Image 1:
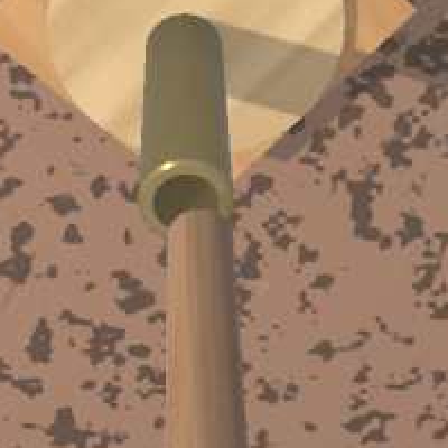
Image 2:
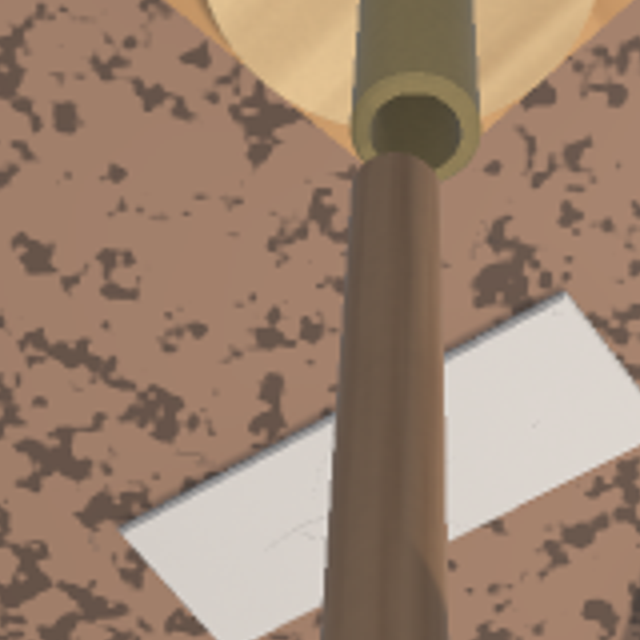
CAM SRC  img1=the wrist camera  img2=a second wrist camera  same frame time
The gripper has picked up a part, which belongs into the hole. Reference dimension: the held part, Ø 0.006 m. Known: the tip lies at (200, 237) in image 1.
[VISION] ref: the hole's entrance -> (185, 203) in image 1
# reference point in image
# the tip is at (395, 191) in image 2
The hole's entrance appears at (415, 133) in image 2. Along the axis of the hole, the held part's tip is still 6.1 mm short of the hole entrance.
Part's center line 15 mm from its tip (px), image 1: (203, 352)
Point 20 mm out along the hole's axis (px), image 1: (187, 349)
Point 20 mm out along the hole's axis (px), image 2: (414, 322)
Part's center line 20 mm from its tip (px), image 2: (390, 404)
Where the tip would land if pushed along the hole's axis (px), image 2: (397, 140)
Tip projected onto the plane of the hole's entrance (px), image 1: (199, 197)
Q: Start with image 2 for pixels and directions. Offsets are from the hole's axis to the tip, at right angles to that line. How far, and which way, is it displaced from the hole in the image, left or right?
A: 1.3 mm left
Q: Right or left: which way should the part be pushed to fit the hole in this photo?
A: It should be pushed to the right.
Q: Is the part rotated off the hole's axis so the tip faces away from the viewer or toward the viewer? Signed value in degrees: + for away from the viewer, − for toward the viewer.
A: 0
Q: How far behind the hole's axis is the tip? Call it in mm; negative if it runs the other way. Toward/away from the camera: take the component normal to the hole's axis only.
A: 0.6
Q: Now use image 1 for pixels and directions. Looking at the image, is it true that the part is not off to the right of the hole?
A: No
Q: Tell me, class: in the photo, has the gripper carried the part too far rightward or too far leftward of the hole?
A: It has carried it too far rightward.
